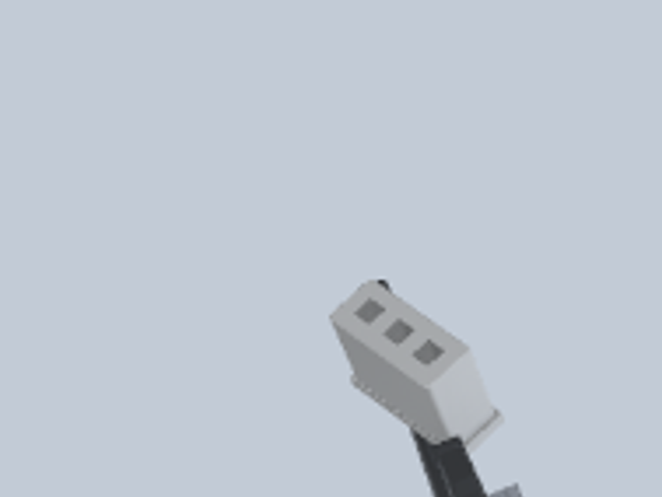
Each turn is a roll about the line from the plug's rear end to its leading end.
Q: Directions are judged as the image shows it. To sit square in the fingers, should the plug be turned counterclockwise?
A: no
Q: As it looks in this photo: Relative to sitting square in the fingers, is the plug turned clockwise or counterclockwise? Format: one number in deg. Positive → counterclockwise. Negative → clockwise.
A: 24
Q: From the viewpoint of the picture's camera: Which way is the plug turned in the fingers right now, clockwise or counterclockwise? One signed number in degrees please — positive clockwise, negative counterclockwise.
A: -24
